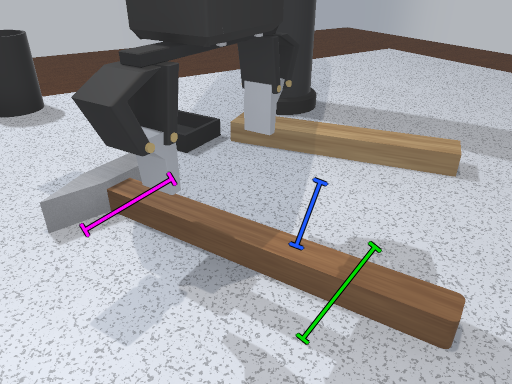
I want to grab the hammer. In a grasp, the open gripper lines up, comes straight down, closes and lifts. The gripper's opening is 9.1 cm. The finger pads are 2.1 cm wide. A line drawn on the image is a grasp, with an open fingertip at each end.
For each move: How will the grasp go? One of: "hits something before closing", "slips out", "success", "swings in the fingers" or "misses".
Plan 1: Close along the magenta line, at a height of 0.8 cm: success
